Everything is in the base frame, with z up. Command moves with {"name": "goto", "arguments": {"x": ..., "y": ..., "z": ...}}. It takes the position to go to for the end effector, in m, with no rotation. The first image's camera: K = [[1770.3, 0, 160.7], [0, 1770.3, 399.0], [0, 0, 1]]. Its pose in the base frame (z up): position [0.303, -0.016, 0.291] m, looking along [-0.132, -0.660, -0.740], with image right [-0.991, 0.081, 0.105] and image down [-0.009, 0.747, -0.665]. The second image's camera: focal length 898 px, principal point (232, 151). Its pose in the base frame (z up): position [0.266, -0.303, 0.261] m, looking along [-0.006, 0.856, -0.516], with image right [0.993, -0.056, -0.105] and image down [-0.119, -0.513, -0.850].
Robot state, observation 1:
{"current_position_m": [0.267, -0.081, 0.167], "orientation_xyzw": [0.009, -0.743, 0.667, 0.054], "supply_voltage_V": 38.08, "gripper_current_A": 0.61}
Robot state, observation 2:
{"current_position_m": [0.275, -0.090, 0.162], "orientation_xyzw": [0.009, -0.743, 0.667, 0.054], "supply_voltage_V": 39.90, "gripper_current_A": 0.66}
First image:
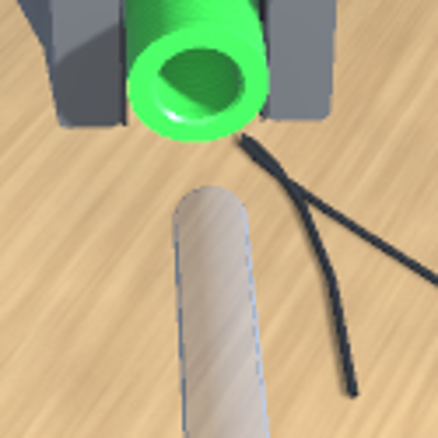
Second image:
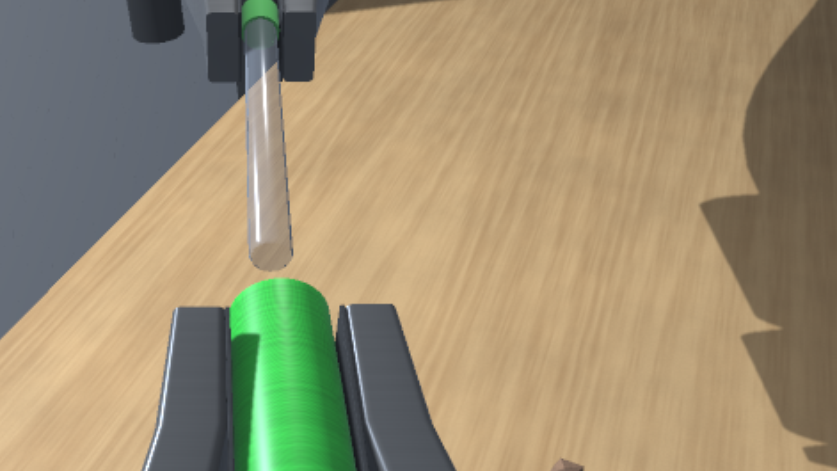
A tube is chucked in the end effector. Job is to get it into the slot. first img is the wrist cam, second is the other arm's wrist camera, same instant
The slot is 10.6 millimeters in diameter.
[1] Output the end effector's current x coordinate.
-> 0.275 m
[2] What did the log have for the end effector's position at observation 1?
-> [0.267, -0.081, 0.167]
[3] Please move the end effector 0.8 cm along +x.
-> {"name": "goto", "arguments": {"x": 0.283, "y": -0.090, "z": 0.162}}
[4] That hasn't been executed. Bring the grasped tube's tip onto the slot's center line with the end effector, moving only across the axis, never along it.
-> {"name": "goto", "arguments": {"x": 0.275, "y": -0.090, "z": 0.165}}
